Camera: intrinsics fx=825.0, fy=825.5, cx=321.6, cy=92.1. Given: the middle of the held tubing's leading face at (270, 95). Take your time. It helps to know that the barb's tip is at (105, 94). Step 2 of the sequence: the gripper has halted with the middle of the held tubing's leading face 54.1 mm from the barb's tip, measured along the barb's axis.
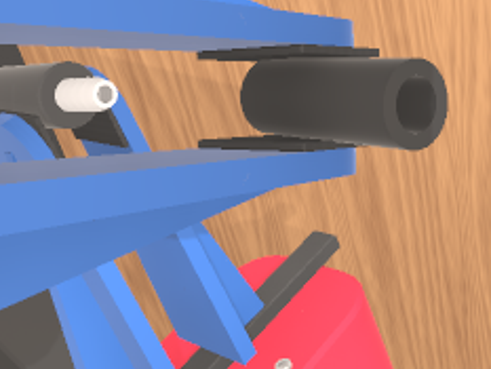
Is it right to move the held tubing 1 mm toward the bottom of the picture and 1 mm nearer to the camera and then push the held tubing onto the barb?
Not yet. That move goes the wrong way. Tilt the held tubing's tail end 3° toward the top of the picture and 5° further from the camera, pivoting on its leading end. Move the held tubing 1 mm toward the top of the picture and 1 mm nearer to the camera. Then guide it straight on.
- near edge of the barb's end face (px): (92, 94)
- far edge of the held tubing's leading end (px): (300, 95)
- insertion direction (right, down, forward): [-0.71, 0.02, 0.71]
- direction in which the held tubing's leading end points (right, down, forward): [-0.64, -0.03, 0.77]
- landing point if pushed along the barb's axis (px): (108, 98)
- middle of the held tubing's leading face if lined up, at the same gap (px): (266, 89)
